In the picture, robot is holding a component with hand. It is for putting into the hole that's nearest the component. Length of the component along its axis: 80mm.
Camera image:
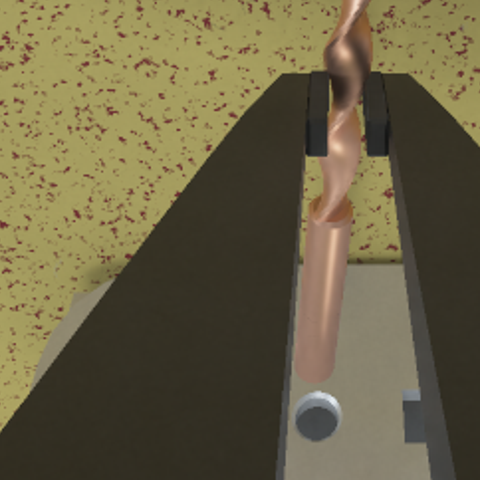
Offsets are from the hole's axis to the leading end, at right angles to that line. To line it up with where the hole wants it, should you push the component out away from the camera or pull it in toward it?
Push out
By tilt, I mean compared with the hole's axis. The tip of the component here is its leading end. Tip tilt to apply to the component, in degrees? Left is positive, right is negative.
-3.6°
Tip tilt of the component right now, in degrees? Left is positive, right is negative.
+3.6°
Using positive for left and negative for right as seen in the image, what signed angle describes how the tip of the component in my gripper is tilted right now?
3.6°
